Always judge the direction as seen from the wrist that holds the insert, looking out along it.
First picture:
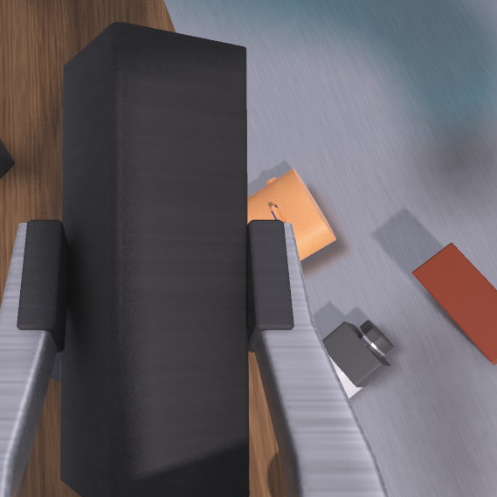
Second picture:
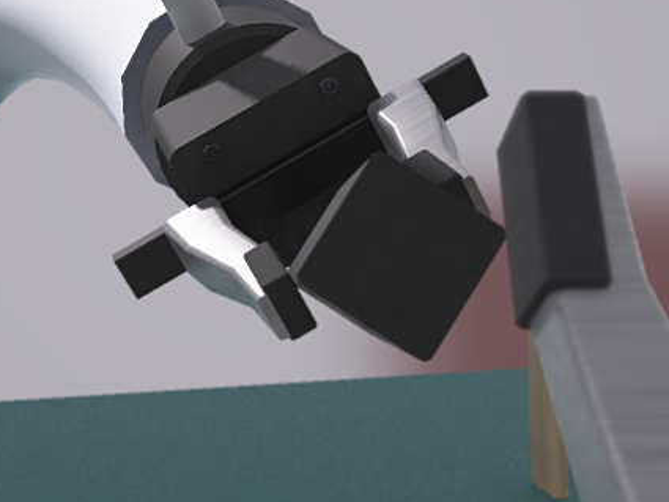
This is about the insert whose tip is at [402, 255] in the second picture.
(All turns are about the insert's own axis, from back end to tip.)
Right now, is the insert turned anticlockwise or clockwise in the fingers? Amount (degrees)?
clockwise, 27 degrees
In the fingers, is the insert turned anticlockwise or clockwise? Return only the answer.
clockwise
